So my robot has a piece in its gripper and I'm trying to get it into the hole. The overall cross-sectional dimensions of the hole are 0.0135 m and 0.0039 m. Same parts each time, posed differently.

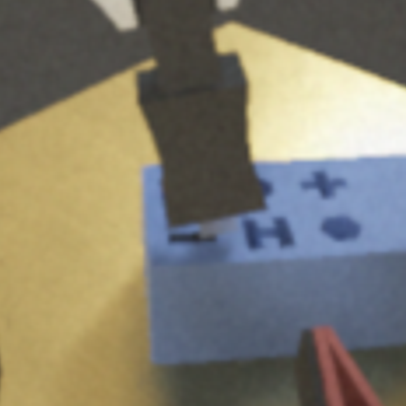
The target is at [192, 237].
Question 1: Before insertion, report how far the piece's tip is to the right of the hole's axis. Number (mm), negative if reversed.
+8

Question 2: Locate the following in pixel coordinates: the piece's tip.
[219, 232]

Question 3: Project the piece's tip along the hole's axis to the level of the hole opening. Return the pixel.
[219, 236]

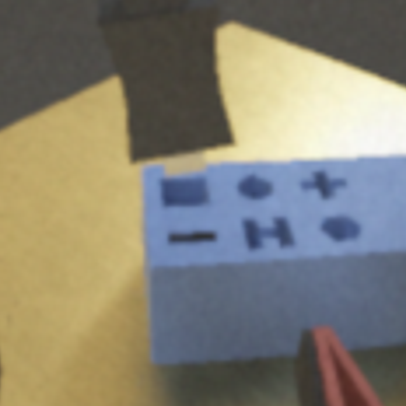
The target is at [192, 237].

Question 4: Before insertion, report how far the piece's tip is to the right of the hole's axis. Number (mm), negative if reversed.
-2

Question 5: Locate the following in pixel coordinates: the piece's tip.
[186, 170]

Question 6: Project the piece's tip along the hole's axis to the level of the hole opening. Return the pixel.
[184, 236]

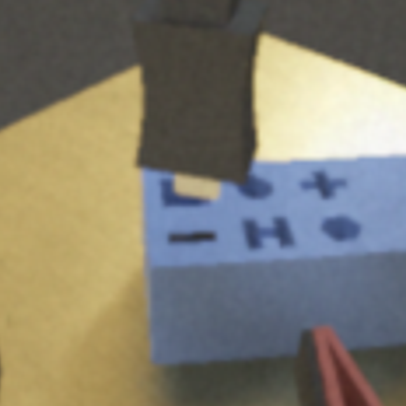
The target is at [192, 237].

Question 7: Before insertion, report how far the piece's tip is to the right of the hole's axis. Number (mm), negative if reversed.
+1

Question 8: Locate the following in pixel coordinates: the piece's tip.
[197, 194]

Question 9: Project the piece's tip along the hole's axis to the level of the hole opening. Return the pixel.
[195, 264]

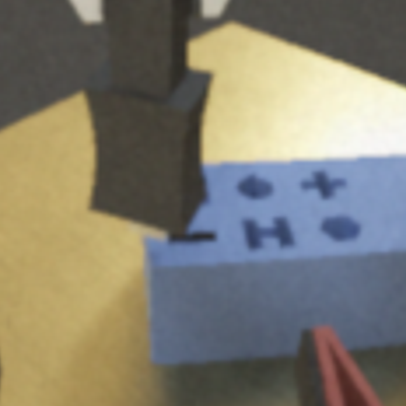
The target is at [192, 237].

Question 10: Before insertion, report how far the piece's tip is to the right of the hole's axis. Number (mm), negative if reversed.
-13

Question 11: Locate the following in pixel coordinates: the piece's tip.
[148, 233]

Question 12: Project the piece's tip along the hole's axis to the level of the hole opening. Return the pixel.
[148, 241]

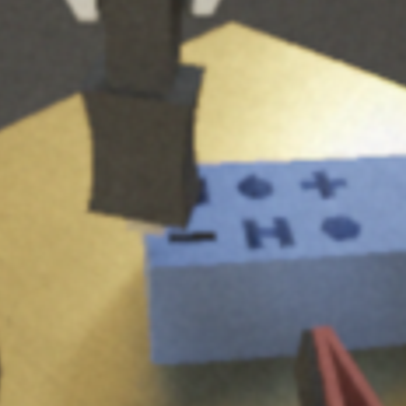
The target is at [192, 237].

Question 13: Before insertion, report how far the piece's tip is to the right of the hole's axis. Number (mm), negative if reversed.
-14

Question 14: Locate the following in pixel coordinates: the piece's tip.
[145, 231]

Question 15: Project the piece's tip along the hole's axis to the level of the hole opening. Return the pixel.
[145, 239]

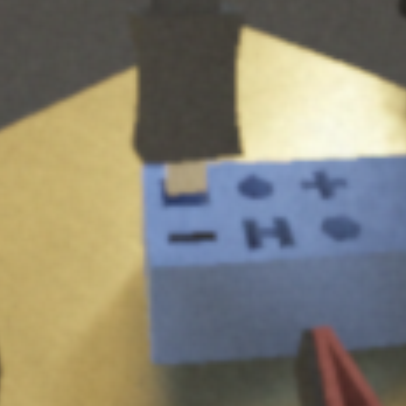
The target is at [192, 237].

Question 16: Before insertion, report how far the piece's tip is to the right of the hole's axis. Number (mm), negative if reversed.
-2

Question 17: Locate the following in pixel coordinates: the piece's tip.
[186, 191]

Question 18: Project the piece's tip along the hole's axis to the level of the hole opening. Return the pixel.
[186, 229]

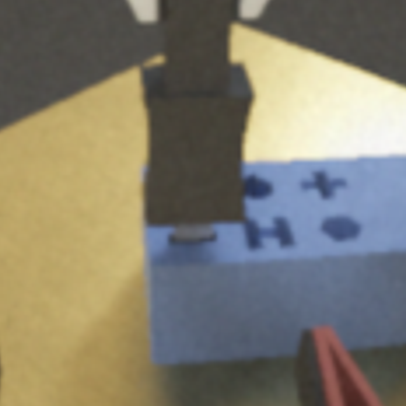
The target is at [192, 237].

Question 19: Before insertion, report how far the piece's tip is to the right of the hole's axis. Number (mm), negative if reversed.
0

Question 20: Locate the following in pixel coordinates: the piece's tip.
[192, 236]

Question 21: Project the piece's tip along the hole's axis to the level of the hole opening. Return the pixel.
[192, 237]
